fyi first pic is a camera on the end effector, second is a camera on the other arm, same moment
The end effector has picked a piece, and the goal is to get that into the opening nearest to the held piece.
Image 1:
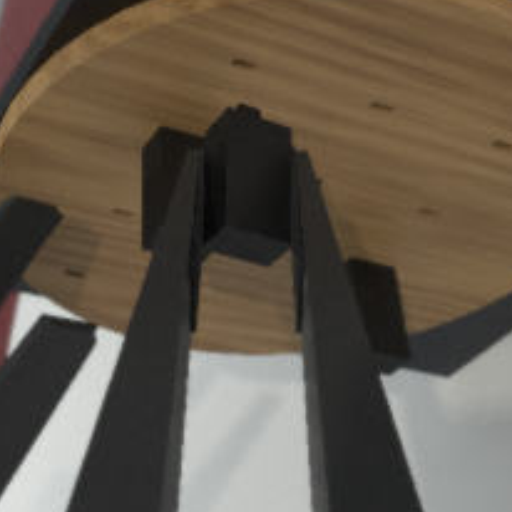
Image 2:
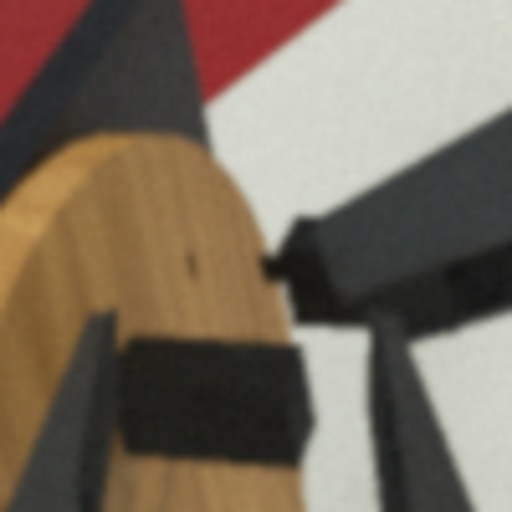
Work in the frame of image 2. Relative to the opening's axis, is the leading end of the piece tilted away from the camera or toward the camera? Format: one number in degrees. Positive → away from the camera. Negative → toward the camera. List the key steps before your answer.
If it were straight, the piece would be seen about 72° from end-on
It's seen about 67° from end-on
Its back end leans 72 - 67 = 5° toward the camera, so its leading end points away from the camera
Answer: 5
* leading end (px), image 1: (248, 108)
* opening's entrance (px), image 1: (244, 65)
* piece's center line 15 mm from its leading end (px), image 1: (247, 180)
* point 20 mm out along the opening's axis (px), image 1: (251, 153)
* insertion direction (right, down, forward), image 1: [-0.08, -0.70, 0.70]
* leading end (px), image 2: (262, 268)
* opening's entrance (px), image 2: (191, 266)
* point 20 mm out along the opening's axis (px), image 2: (331, 272)
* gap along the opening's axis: 10.2 mm
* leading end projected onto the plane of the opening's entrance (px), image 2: (192, 265)
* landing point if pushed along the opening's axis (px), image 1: (245, 64)
